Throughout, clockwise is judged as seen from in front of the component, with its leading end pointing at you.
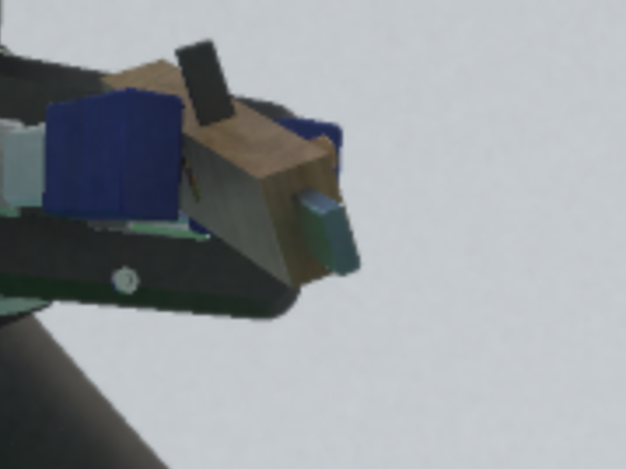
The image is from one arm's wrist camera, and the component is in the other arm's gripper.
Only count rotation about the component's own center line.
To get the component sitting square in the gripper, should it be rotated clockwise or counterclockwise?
Clockwise
